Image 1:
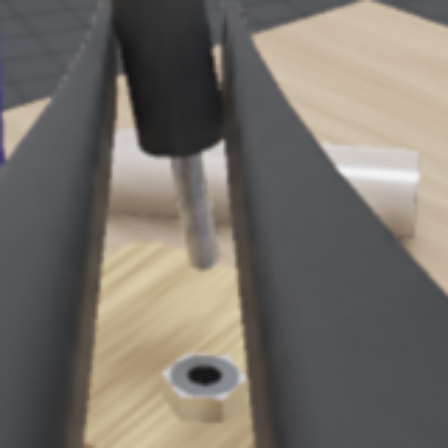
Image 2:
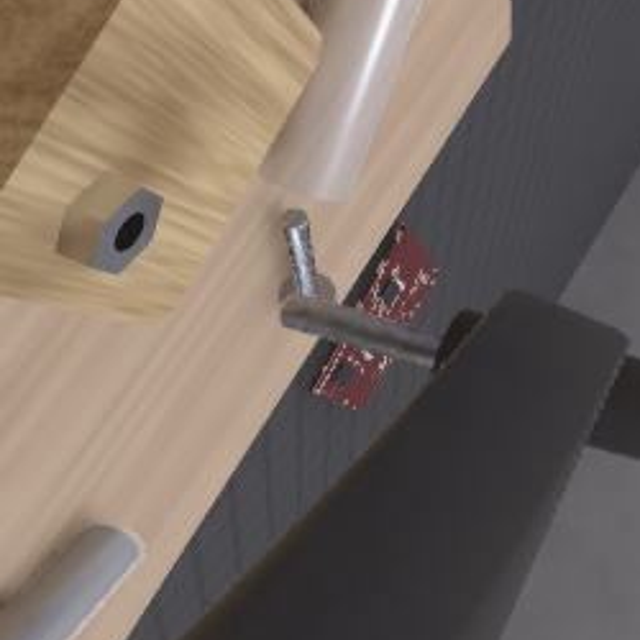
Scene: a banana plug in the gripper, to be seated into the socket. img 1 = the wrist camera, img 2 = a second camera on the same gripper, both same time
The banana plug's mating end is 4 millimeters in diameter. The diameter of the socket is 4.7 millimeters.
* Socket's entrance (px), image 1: (204, 375)
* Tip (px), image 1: (205, 265)
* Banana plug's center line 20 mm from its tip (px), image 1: (179, 122)
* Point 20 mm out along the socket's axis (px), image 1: (206, 241)
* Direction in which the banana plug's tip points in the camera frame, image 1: [0.16, 0.92, 0.36]
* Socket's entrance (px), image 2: (129, 231)
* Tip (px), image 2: (285, 308)
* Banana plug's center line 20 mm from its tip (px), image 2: (470, 360)
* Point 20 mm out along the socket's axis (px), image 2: (315, 310)
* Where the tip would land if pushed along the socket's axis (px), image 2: (117, 237)
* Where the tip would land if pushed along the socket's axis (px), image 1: (204, 383)
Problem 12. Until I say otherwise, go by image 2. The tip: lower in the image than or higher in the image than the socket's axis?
Lower
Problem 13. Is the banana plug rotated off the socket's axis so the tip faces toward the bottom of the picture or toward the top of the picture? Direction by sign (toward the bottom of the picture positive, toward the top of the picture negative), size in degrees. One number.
7
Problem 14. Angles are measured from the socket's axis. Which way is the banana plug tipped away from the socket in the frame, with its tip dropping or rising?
dropping
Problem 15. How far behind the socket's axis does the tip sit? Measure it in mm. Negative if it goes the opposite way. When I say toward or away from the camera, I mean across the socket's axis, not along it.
-1.5
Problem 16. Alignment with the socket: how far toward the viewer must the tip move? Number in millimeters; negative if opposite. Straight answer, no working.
-1.5
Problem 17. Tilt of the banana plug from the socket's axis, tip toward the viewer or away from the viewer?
Away
